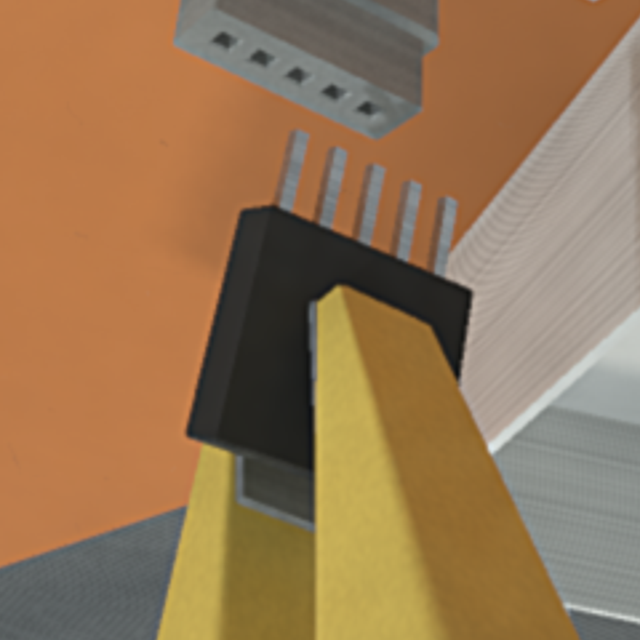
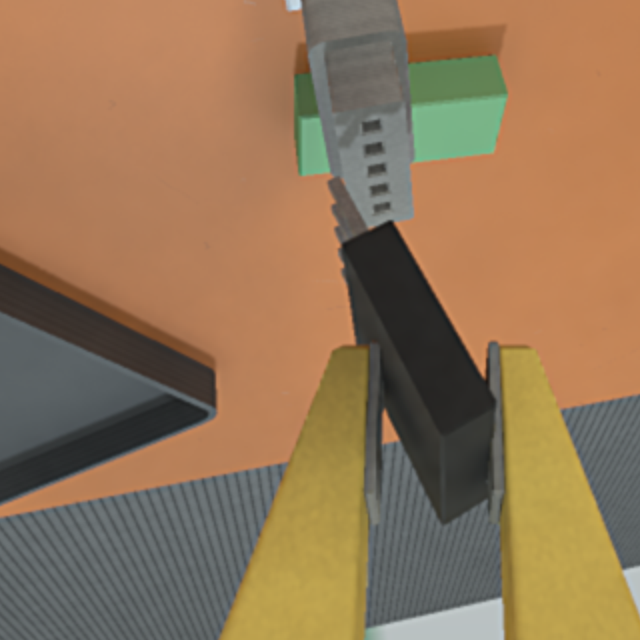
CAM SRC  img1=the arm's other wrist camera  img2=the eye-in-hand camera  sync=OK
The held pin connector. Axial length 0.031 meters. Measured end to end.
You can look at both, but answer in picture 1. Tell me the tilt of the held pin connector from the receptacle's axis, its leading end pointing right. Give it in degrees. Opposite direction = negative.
9

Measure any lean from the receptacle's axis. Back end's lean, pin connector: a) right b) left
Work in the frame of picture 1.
b

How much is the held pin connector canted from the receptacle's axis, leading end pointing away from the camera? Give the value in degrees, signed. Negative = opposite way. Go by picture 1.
-15

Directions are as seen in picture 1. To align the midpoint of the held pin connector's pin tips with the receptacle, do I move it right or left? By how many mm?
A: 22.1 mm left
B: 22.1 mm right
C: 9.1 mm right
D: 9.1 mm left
D

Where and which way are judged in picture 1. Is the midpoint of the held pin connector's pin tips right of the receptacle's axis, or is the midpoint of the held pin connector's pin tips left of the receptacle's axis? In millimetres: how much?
9.1 mm right

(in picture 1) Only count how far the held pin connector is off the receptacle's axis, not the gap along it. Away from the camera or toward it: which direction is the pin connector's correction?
Away from the camera.

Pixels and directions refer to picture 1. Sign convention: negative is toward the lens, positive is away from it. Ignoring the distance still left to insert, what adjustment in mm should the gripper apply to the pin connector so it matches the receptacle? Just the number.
0.9

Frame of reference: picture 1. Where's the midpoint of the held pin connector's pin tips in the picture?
[375, 166]

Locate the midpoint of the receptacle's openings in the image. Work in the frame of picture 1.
[298, 77]

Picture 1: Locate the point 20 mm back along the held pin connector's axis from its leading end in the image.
[337, 358]

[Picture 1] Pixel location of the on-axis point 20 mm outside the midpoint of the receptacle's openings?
[285, 236]

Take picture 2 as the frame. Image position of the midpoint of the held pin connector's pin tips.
[340, 228]

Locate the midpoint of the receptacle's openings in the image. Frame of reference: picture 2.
[376, 170]

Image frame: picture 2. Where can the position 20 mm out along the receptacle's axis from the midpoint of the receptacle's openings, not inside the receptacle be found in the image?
[403, 311]

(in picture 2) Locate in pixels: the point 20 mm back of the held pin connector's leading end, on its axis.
[417, 373]

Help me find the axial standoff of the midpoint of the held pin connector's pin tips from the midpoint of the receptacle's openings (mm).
11.4

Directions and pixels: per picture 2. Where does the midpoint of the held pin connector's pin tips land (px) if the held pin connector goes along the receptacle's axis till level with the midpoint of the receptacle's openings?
[328, 149]

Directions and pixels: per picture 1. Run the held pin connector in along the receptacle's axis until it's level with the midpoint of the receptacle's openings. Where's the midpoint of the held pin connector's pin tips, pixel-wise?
[378, 78]
